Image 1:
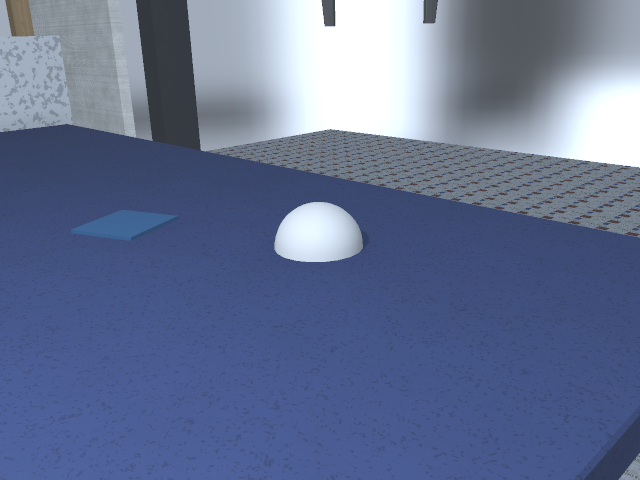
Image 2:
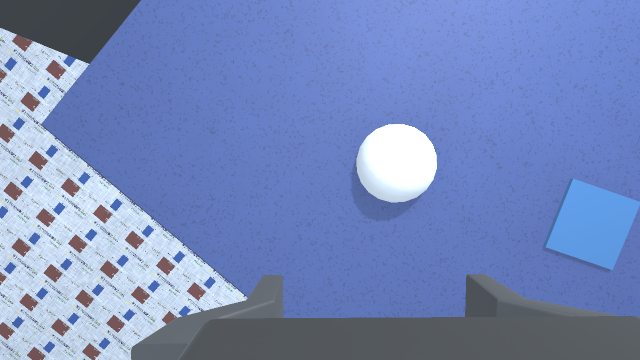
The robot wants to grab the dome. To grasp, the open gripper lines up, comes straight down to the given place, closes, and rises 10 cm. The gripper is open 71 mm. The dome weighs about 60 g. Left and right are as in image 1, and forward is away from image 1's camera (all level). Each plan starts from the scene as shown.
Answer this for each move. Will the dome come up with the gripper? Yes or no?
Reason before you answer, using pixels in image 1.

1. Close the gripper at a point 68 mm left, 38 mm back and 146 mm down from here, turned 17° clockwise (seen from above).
Open fingertips: (261, 212) and (341, 219)
Their height above the table: 24 mm
Way in: a finger hits the dome at (339, 213).
Answer: No

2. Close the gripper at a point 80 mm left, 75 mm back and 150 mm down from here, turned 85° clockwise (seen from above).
Open fingertips: (284, 221) and (279, 250)
Their height above the table: 21 mm
Way in: a finger hits the dome at (295, 208).
Answer: No
